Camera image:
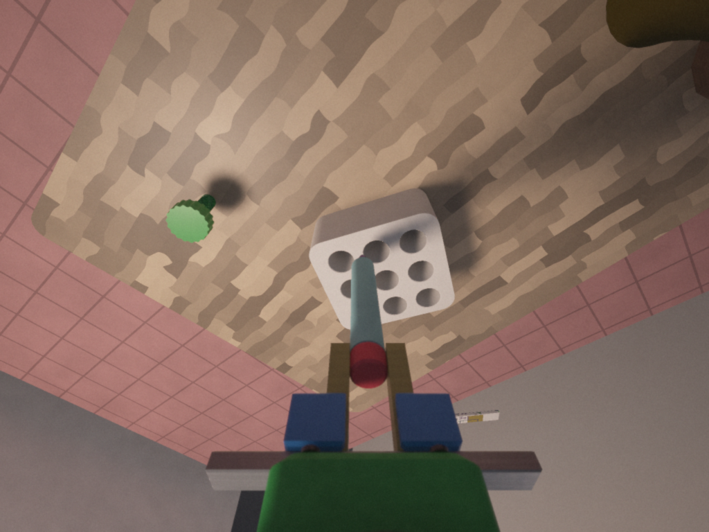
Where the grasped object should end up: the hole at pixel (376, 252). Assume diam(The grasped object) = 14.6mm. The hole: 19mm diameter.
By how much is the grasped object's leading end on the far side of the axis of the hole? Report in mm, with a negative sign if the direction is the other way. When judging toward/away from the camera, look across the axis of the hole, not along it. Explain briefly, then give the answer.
Leading end at [362, 255], hole at [376, 252]
Gap along the axis ≈ 4.7 mm
Pushed straight in, it lands at [361, 251]
Its miss has a component of 1.7 px toward the camera
Scale that way ≈ 1.19 px/mm
Offset = 1.7 / 1.19 = 1.4 mm
So: -1.4

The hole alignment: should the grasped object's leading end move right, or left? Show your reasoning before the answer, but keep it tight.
Leading end at [362, 255], hole at [376, 252]
Gap along the axis ≈ 4.7 mm
Pushed straight in, it lands at [361, 251]
Its miss has a component of 14.5 px left
Scale that way ≈ 1.4 px/mm
Offset = 14.5 / 1.4 = 10.4 mm
So: right

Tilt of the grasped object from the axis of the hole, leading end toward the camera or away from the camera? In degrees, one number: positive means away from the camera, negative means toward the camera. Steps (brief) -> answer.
Leading end at [362, 255]
50 mm back along its center line: [363, 288]
If it were straight, that would be at [363, 301]
The difference has a component of 12.0 px toward the camera
At about 1.36 px/mm, that's 12.0 / 1.36 = 8.8 mm
Its tail end leans asin(8.8 / 50) = 10° that way, so its leading end points away from the camera
So: 10

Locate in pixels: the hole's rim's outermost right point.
[389, 251]

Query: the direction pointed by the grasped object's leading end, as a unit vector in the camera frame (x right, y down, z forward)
[0.00, -0.41, 0.91]
